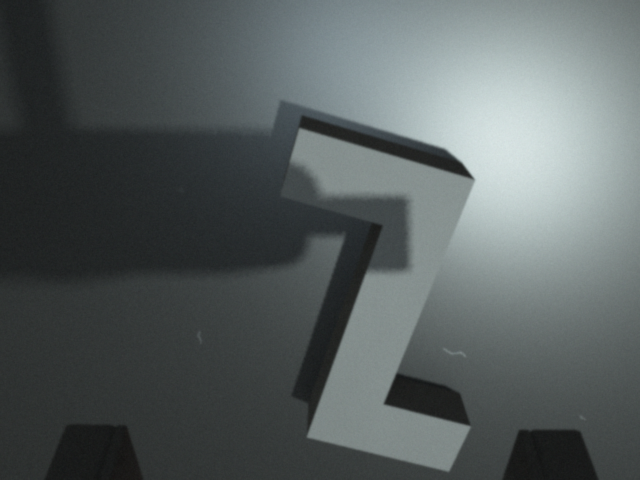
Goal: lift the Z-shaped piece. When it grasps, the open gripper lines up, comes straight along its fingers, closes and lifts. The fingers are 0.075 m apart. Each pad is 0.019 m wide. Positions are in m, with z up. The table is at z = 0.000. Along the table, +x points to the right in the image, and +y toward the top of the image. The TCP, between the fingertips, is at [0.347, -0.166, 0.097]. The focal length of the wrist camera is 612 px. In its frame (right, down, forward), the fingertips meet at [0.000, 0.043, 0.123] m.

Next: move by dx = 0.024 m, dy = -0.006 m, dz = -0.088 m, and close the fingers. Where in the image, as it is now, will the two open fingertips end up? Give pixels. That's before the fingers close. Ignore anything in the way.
[284, 282] and [507, 284]

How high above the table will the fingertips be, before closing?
0.009 m

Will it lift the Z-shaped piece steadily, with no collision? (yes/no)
yes

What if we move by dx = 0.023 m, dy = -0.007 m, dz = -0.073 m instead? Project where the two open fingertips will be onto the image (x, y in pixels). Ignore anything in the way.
[278, 305] and [515, 307]

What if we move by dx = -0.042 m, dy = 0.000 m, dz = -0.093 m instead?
[93, 259] and [311, 261]

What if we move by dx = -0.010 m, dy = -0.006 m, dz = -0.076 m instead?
[173, 301] and [408, 303]

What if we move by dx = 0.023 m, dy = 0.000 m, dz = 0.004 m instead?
[249, 468] and [634, 472]

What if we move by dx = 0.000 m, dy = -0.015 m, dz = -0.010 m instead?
[156, 471] and [488, 475]

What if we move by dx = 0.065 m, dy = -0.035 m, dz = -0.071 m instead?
[406, 384] and [633, 387]
